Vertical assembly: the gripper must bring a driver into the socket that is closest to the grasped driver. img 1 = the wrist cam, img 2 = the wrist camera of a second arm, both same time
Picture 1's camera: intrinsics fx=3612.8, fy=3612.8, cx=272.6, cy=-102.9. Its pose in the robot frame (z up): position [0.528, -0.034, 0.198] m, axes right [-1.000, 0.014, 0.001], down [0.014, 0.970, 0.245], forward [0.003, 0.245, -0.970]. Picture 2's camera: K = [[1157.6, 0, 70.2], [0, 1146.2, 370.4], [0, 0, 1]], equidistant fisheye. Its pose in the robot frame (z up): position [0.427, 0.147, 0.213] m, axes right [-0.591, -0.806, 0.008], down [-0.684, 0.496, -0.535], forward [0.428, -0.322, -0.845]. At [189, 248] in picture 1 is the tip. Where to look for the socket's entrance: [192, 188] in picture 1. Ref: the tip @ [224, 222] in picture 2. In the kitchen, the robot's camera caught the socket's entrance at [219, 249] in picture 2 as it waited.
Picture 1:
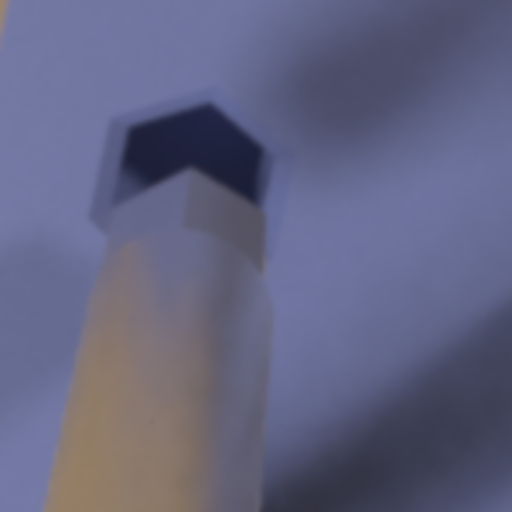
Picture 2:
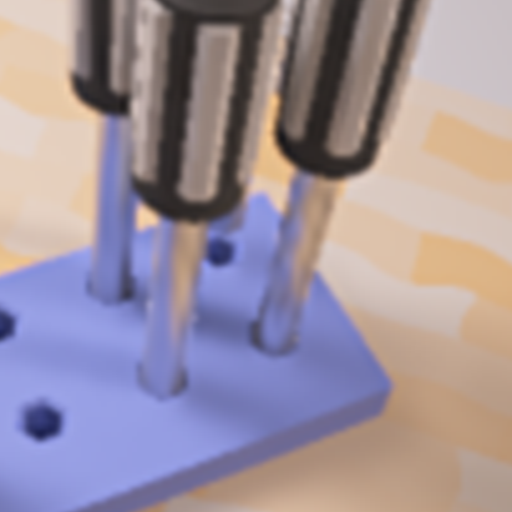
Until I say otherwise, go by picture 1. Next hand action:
Turn the driver 11 deg clockwise, as seen from its tail end. Then slide it straight in.
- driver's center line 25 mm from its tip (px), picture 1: [163, 436]
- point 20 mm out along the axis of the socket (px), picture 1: [183, 325]
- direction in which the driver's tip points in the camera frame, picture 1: [0.02, -0.23, 0.97]
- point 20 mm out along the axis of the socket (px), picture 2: [229, 189]
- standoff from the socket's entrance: 9 mm
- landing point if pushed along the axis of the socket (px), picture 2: [219, 249]
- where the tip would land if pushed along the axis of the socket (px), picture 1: [193, 189]
